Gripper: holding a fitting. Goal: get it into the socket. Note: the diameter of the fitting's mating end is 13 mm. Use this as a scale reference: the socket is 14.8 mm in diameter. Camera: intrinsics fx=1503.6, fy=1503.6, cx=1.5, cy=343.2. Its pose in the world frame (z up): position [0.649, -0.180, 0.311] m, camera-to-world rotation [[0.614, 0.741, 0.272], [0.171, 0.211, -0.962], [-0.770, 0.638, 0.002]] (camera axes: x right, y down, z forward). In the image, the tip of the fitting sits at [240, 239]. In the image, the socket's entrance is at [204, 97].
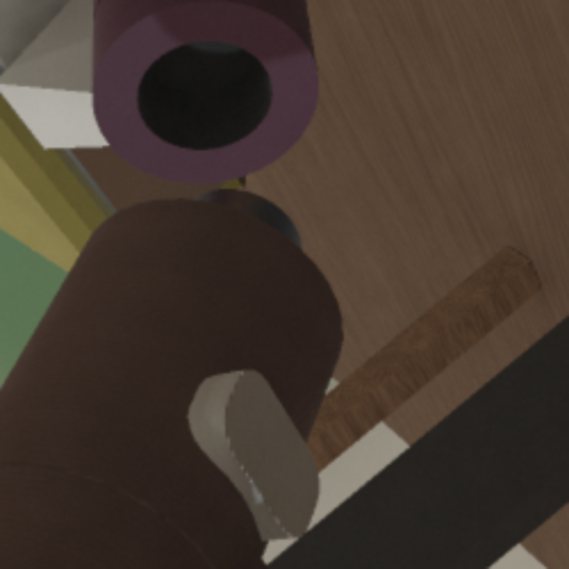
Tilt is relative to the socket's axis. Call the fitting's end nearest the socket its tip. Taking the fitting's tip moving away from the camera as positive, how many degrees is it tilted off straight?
4°

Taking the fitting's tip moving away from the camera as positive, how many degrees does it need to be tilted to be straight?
-4°

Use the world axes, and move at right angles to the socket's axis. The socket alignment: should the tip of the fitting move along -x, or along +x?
-x

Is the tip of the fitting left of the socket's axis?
no

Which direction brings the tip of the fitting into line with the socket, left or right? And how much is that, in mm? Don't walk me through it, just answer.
3 mm left

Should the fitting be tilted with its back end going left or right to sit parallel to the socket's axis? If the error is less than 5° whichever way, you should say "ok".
right

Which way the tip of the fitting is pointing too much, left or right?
It points too much to the right.

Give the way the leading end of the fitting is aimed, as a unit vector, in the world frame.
[-0.07, -0.69, -0.72]

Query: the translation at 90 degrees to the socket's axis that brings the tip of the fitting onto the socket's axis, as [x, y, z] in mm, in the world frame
[-1.6, -0.6, 2.0]

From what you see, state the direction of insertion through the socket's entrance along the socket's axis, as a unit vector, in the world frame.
[-0.32, -0.81, -0.50]

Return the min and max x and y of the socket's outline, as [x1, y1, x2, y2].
[137, 41, 272, 149]

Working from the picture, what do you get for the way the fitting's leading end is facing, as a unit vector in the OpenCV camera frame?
[0.40, -0.66, 0.64]

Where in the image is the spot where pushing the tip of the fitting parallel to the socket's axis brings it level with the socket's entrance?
[228, 97]

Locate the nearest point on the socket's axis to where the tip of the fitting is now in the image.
[214, 238]

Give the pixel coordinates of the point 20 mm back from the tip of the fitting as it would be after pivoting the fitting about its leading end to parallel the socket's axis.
[253, 388]

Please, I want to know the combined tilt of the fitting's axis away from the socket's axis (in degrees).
21
